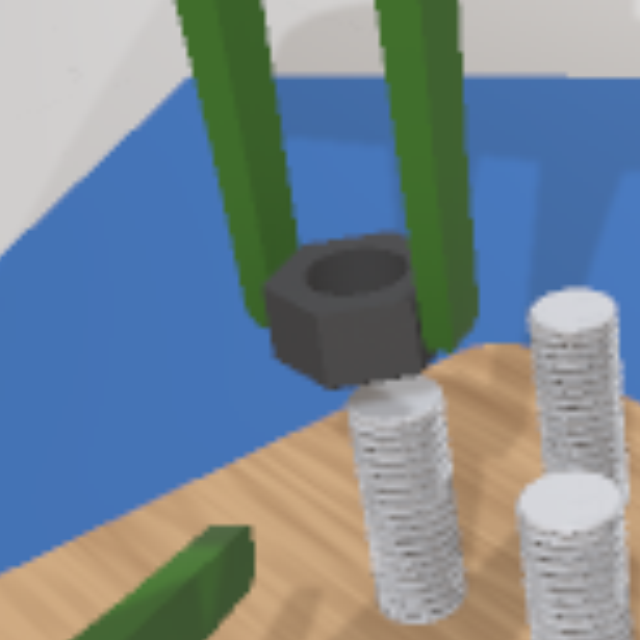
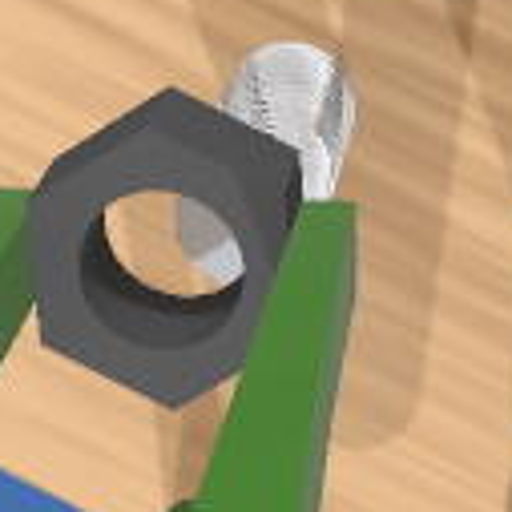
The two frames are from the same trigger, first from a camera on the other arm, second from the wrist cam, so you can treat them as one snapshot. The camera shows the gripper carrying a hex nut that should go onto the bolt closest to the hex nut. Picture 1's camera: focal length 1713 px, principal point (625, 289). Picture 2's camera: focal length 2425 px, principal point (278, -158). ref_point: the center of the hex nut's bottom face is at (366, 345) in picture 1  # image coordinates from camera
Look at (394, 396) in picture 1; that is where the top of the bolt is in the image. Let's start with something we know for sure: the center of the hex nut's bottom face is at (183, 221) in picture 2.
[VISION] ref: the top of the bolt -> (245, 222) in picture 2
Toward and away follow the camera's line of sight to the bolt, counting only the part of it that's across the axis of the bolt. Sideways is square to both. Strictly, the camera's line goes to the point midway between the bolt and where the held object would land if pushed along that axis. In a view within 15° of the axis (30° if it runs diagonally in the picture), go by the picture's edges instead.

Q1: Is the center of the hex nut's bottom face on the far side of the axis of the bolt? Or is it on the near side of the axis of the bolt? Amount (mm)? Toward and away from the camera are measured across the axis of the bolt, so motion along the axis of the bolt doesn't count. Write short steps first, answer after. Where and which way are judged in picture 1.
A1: Picture 1: leading end at (366, 345), bolt at (394, 396)
Picture 2: leading end at (183, 221), bolt at (245, 222)
Let g be the gap along the axis, d the offset away from picture 1's camera, and s the offset to the right in picture 1
s ≈ -2.0 mm
In picture 1 it looks 5.5 mm out along the axis: 0.86 g + 0.51 d = 5.5
In picture 2 it looks 1.4 mm out along the axis: 0.38 g - 0.57 d - 0.73 s = 1.4
Solving: g = 4.5 mm, d = 3.1 mm
Final answer: far side, 3.1 mm
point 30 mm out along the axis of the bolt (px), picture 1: (355, 121)
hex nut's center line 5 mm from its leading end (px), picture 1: (360, 302)
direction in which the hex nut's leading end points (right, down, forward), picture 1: [0.05, 0.88, 0.47]
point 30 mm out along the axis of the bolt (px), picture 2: (167, 422)
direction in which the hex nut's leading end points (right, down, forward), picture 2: [0.12, -0.21, 0.97]
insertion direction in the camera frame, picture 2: [0.13, -0.21, 0.97]
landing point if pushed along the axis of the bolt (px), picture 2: (194, 196)
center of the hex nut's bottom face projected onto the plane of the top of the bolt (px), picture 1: (371, 383)
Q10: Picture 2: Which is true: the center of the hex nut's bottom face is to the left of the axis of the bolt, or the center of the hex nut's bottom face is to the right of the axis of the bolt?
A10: left
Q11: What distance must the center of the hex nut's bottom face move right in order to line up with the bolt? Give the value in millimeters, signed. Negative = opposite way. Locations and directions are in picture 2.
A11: 3.8
